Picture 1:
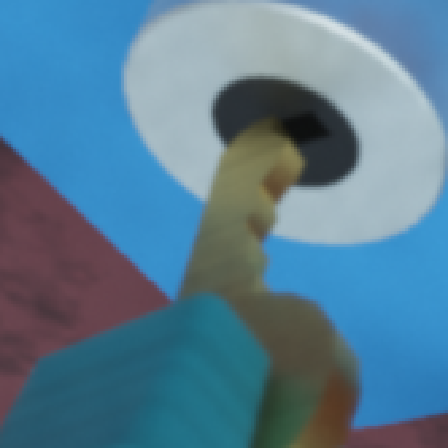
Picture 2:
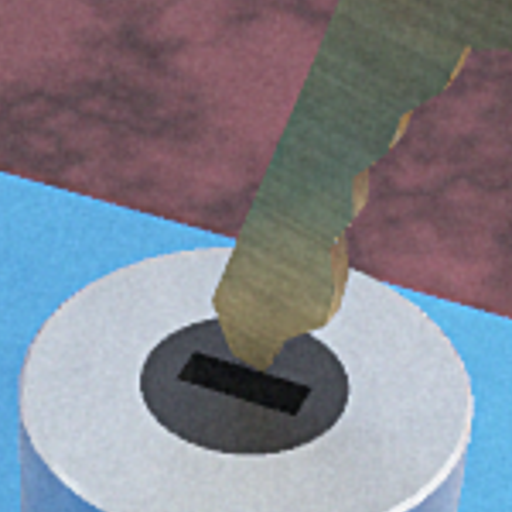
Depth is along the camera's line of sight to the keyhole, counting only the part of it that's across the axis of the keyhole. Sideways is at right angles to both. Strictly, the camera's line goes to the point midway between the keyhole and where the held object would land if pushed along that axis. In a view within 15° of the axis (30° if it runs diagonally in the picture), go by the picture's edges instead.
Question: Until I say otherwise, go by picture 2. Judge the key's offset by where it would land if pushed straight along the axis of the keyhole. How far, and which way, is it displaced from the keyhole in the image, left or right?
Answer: 1 mm right
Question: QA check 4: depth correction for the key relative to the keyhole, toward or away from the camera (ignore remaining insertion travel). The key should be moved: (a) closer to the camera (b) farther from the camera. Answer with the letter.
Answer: a
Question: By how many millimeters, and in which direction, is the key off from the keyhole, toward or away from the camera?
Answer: 2 mm away from the camera
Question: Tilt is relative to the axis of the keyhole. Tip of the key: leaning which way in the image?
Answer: Left
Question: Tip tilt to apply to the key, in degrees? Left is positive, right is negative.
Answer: -15.9°
